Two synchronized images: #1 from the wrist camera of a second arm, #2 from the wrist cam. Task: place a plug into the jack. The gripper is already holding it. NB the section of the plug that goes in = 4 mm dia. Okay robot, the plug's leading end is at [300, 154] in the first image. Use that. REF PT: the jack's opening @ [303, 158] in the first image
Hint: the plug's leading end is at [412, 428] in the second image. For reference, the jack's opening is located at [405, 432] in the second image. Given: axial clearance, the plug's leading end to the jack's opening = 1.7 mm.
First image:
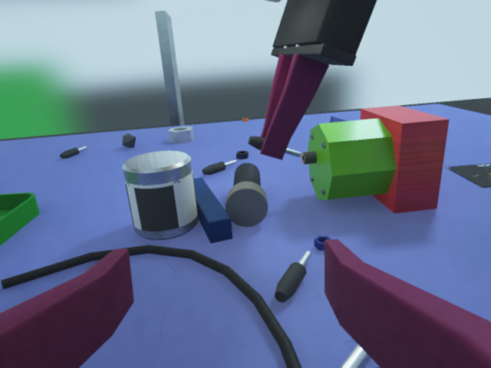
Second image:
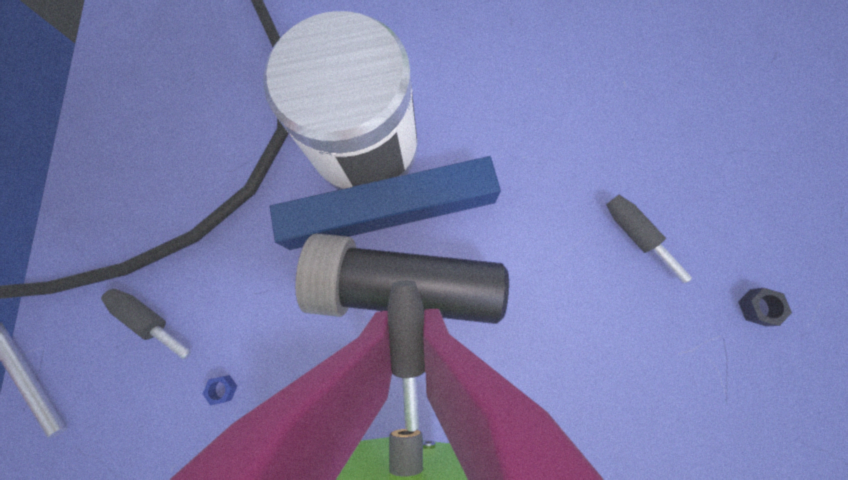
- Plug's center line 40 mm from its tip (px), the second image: [404, 292]
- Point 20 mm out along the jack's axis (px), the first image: [278, 160]
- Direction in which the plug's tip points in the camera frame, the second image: [0.05, 0.98, 0.17]
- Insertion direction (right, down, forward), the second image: [0.02, 0.98, -0.21]
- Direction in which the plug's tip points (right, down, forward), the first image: [0.94, 0.25, 0.23]

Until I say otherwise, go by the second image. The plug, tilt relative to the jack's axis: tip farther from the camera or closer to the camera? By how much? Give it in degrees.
Farther, 22°

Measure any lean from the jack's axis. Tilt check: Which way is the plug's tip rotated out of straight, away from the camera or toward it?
The tip is rotated 22° away from the camera.
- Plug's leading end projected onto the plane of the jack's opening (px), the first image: [302, 154]
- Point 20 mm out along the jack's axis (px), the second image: [405, 360]
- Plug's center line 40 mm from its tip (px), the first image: [252, 140]
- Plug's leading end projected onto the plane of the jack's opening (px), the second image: [412, 434]

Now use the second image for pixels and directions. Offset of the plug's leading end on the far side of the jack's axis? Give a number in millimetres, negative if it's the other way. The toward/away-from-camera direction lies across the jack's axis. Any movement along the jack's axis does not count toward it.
-2.5

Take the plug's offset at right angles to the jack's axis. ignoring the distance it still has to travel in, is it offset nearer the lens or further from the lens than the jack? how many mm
nearer the lens, 2.5 mm

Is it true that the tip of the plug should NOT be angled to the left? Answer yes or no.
no

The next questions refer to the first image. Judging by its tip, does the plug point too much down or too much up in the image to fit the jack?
down

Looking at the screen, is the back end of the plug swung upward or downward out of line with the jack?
upward

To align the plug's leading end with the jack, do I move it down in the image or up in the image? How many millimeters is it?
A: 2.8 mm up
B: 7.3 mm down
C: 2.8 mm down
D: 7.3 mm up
C

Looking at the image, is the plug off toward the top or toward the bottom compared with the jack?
It's off toward the top of the image.
